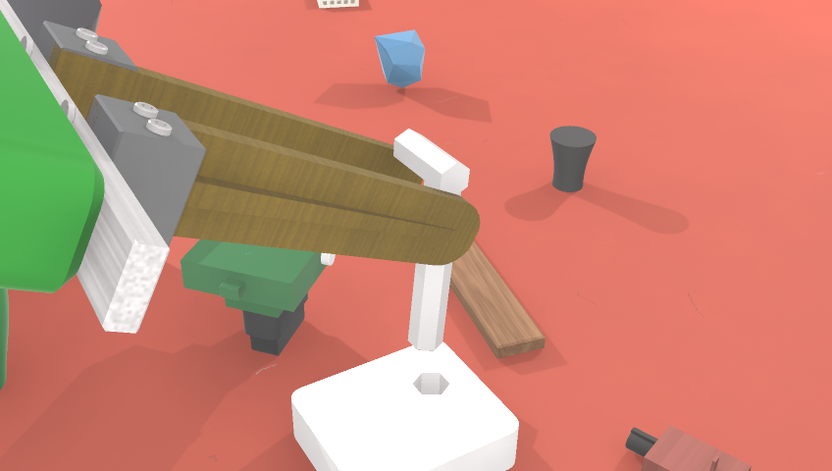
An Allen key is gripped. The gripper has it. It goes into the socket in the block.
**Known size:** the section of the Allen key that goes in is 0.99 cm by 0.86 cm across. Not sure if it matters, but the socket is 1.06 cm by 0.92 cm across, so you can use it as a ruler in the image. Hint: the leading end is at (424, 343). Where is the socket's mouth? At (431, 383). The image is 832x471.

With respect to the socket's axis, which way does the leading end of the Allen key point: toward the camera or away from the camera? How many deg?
Toward, 5°
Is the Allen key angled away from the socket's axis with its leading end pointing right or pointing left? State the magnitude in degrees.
Left, 4°
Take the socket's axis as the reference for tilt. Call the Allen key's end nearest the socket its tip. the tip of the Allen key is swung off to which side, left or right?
left
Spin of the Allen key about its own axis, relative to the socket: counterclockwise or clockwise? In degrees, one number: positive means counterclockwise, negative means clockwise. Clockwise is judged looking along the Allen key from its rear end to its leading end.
0
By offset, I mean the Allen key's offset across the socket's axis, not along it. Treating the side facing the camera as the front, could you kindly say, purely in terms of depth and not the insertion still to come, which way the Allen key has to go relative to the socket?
Toward the front
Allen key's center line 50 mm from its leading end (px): (442, 185)
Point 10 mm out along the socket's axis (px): (432, 356)
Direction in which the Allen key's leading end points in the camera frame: [-0.09, 0.88, 0.48]
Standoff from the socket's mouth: 8.7 mm
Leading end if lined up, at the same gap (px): (431, 360)
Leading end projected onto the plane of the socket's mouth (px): (424, 366)
